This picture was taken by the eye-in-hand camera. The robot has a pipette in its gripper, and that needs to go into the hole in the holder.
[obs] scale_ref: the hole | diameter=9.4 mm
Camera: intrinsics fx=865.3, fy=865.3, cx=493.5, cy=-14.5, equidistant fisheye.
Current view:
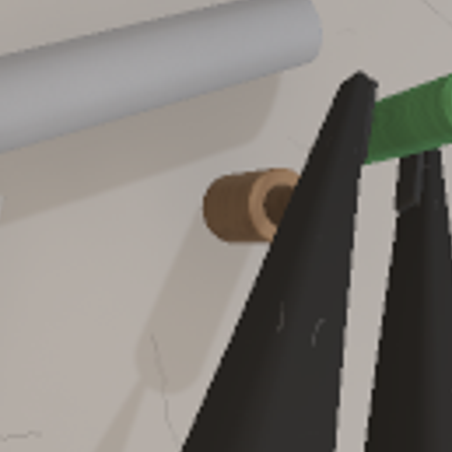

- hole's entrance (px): [283, 205]
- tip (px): [310, 151]
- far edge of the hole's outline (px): [302, 203]
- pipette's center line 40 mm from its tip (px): [418, 119]
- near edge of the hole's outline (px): [263, 208]
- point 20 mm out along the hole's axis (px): [334, 202]
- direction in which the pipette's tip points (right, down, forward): [-0.61, 0.29, 0.73]
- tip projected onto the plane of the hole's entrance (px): [289, 155]
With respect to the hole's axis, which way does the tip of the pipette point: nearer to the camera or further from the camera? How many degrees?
further, 4.1°
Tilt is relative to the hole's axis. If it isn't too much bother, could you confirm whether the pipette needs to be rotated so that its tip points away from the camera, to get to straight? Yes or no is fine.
No
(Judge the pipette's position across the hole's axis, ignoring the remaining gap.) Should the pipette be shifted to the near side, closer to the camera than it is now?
Yes
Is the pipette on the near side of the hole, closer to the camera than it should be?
No
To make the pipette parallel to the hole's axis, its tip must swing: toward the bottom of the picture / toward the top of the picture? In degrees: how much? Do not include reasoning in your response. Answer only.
up, 3.0°
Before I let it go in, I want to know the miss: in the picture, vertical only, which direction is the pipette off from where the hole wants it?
Up
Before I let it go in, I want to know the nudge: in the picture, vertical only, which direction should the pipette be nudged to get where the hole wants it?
Down
